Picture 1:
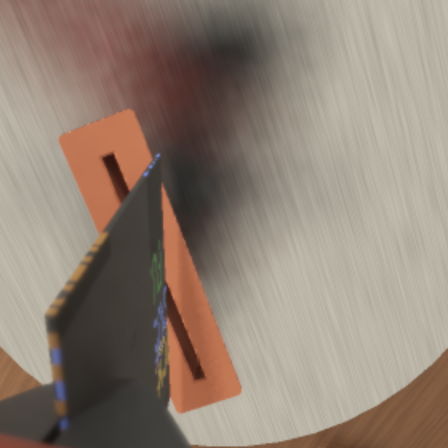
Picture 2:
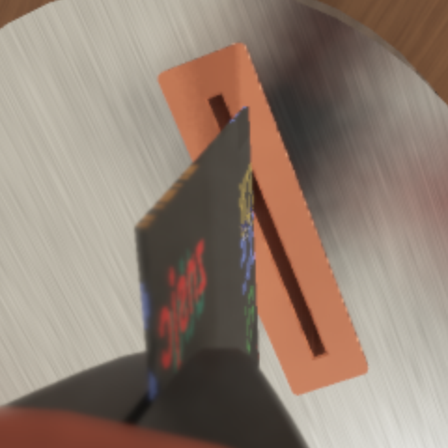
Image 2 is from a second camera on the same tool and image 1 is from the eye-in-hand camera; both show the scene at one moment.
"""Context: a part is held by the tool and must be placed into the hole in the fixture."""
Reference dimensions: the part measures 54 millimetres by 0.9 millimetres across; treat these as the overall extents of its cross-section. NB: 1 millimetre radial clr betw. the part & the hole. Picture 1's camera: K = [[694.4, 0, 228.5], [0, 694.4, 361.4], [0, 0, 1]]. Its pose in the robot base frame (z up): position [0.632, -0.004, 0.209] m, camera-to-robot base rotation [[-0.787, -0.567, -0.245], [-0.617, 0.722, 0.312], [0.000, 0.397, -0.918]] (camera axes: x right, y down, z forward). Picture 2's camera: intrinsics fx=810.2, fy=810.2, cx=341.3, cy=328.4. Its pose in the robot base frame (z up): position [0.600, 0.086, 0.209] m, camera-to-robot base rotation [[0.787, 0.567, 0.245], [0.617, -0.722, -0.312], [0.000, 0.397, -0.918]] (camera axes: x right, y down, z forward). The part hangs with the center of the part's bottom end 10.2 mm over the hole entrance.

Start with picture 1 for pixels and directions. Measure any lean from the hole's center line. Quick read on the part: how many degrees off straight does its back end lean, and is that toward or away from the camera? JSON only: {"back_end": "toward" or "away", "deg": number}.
{"back_end": "away", "deg": 2}
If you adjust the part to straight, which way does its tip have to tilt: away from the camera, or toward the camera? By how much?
Away from the camera, 2 degrees
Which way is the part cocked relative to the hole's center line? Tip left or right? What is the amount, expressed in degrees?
0°
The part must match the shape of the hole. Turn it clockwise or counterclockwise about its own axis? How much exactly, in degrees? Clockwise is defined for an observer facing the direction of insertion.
20° counterclockwise
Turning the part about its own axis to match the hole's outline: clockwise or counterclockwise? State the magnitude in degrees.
20° counterclockwise
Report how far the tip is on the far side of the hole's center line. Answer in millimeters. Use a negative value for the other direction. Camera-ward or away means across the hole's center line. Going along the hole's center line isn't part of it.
-1.8
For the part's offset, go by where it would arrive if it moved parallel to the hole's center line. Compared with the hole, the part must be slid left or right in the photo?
Left
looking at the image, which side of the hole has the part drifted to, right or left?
right
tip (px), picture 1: [163, 283]
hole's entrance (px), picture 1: [156, 275]
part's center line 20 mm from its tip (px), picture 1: [153, 318]
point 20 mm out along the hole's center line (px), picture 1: [147, 303]
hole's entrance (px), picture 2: [270, 234]
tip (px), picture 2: [252, 256]
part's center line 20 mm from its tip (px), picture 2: [242, 290]
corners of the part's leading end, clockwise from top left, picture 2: [244, 114], [249, 114], [260, 381], [255, 381]
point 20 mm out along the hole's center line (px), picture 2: [261, 268]
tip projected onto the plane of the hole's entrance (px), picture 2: [257, 239]
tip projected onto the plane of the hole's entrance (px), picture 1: [167, 270]
